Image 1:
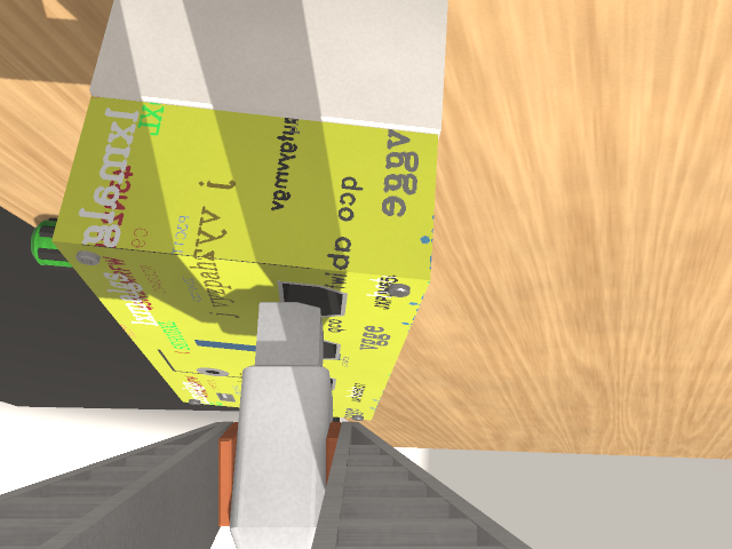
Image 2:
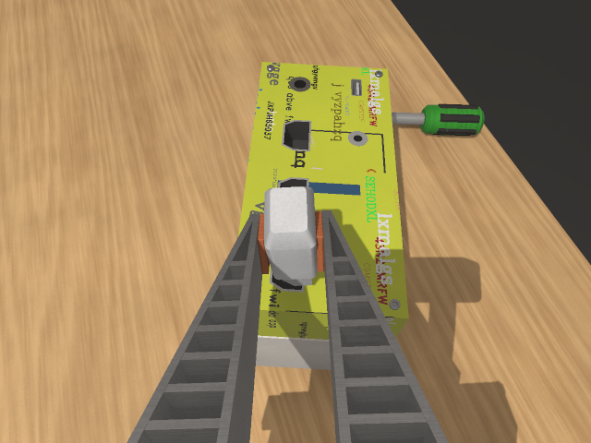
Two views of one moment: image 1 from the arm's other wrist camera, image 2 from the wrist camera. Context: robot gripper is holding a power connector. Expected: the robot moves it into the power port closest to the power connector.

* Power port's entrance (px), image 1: (312, 301)
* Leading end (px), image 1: (293, 320)
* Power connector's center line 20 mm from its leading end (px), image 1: (289, 410)
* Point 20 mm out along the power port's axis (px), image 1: (302, 391)
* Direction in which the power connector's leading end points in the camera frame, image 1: [0.00, -0.88, 0.47]
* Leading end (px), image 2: (296, 264)
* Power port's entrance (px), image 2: (287, 268)
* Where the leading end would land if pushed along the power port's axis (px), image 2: (296, 269)
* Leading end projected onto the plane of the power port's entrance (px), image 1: (296, 299)
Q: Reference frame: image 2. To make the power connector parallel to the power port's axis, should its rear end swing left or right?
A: Right
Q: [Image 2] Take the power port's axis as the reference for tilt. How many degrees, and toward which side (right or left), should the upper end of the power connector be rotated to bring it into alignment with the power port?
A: 4° to the right
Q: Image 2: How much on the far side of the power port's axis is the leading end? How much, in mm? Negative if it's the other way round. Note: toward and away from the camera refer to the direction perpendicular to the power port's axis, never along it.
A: -0.3
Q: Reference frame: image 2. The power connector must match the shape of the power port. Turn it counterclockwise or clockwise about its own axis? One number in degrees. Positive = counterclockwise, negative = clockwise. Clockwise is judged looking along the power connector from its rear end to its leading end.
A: -4
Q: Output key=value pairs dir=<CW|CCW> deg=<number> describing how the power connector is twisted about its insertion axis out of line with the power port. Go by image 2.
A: dir=CCW deg=4
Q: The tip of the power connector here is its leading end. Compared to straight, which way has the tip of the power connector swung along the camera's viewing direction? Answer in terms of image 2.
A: Away from the camera
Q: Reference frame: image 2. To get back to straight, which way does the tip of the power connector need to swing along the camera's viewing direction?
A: Toward the camera
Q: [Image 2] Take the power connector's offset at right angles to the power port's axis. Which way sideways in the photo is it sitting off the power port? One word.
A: right
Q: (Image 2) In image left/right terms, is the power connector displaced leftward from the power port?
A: No
